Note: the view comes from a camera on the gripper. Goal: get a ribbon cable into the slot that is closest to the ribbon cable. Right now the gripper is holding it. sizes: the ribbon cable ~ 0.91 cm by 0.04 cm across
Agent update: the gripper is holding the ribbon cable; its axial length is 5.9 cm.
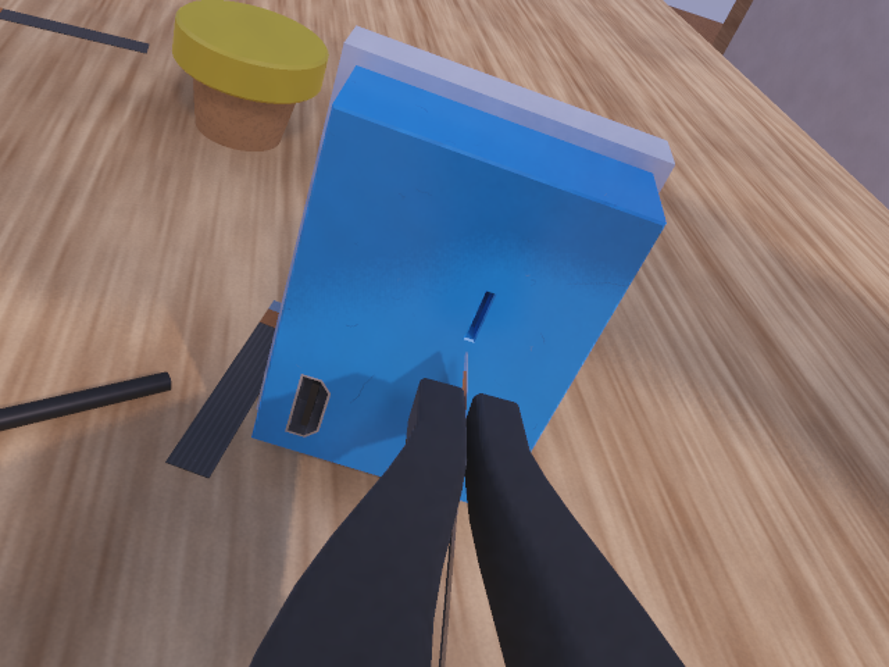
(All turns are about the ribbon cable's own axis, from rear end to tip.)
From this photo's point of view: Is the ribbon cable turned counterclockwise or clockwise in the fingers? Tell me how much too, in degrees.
15° counterclockwise

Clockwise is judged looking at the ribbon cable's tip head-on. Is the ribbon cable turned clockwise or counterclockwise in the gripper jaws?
clockwise
